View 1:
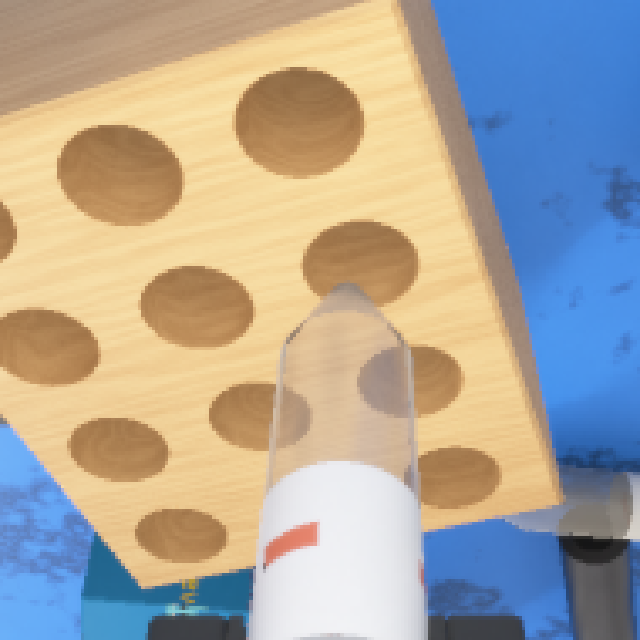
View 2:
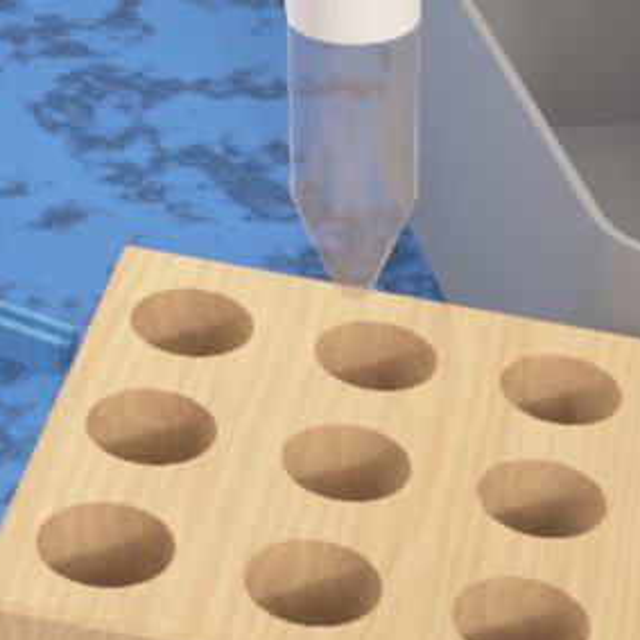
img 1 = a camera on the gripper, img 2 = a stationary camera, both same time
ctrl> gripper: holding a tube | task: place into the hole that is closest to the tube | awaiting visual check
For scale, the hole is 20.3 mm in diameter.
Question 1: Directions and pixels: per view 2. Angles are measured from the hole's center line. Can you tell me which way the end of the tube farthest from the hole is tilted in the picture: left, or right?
Left
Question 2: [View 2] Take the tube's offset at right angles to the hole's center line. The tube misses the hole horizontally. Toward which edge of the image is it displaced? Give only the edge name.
left
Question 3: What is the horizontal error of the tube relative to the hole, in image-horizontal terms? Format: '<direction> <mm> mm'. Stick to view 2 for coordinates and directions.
left 4.8 mm
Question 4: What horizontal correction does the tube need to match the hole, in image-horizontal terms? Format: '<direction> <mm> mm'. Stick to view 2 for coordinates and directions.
right 4.8 mm
